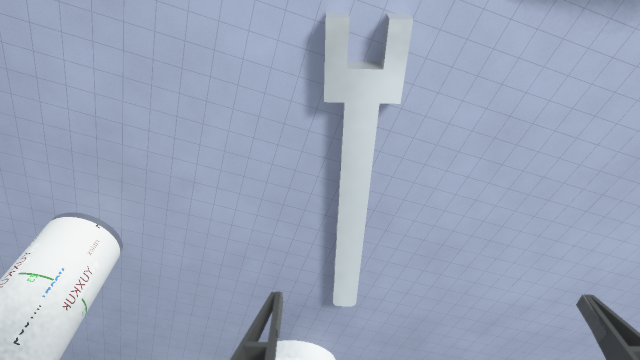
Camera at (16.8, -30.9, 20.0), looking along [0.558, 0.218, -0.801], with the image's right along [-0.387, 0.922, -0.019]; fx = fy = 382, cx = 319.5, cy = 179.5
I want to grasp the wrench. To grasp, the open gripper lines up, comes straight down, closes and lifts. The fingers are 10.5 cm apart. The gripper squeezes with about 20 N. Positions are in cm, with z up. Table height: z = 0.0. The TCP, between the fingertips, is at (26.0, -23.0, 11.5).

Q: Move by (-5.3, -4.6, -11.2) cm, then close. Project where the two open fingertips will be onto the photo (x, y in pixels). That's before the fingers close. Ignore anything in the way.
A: (252, 20) and (467, 19)

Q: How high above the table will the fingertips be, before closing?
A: 0.3 cm

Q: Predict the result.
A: It swings in the fingers, since they grip too far from its center of mass.

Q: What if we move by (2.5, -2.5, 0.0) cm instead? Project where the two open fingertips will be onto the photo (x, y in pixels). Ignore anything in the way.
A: (198, 316) and (475, 319)

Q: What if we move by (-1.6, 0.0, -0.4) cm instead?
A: (299, 259) and (609, 262)

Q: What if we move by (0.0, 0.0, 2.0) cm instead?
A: (276, 349) and (611, 353)
